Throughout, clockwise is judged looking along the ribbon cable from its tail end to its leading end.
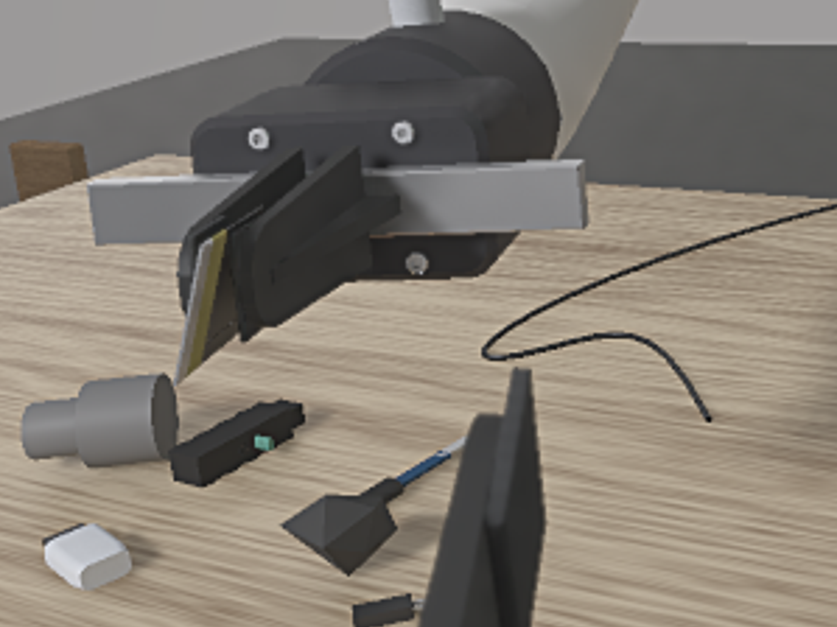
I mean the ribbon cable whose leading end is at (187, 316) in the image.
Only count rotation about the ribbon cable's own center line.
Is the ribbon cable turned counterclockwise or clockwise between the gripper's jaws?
counterclockwise
